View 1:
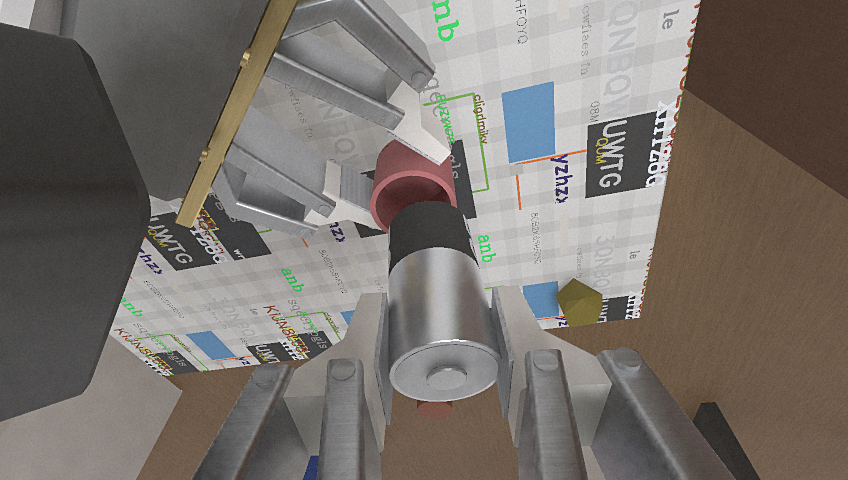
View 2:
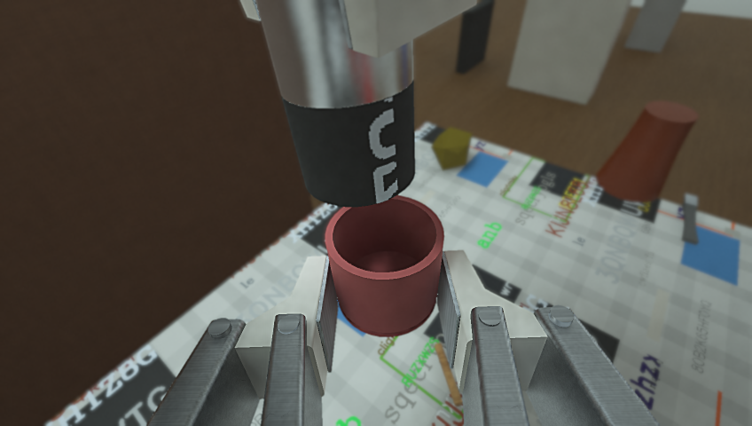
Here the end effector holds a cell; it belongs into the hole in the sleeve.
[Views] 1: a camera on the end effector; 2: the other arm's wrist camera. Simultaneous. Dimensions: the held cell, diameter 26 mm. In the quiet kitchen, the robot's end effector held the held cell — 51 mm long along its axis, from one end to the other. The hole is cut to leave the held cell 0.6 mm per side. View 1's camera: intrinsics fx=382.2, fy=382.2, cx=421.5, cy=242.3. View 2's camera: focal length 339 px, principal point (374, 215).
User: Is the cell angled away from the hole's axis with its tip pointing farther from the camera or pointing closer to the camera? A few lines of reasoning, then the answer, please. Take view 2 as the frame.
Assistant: Tip at (360, 173)
30 mm back along its center line: (340, 32)
If it were straight, that would be at (346, 33)
The difference has a component of 2.1 px farther from the camera
At about 1.53 px/mm, that's 2.1 / 1.53 = 1.4 mm
Its tail end leans asin(1.4 / 30) = 3° that way, so its tip points closer to the camera
Answer: Closer
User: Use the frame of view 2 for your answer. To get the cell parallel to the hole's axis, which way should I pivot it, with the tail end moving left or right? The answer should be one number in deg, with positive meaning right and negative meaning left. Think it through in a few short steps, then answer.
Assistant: Tip at (360, 173)
30 mm back along its center line: (340, 32)
If it were straight, that would be at (346, 33)
The difference has a component of 6.4 px left
At about 5.63 px/mm, that's 6.4 / 5.63 = 1.1 mm
Its tail end leans asin(1.1 / 30) = 2° that way, so its tip points right
Answer: 2
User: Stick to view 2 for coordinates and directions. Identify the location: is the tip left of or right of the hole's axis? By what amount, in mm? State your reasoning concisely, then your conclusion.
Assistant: Tip at (360, 173), hole at (384, 231)
Gap along the axis ≈ 16.9 mm
Pushed straight in, it lands at (365, 225)
Its miss has a component of 18.6 px left
Scale that way ≈ 3.76 px/mm
Offset = 18.6 / 3.76 = 4.9 mm
Answer: Left, 4.9 mm
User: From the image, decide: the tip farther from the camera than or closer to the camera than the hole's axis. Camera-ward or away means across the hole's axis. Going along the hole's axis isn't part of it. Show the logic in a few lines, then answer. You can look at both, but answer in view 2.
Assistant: View 2: tip at (360, 173), hole at (384, 231)
View 1: tip at (428, 233), hole at (413, 208)
Let g be the gap along the axis, d the offset away from view 2's camera, and s the offset to the right in view 2
s ≈ -5.0 mm
In view 2 it looks 13.7 mm out along the axis: 0.71 g + 0.71 d + 0.03 s = 13.7
In view 1 it looks 5.0 mm across the axis (right is positive): 0.83 d - 0.55 s = 5.0
Solving: g = 16.8 mm, d = 2.7 mm
Answer: Farther
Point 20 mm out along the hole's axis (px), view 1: (412, 245)
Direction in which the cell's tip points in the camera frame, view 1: [-0.07, -0.66, 0.75]
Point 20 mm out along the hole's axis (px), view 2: (381, 168)
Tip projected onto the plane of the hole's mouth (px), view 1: (427, 202)
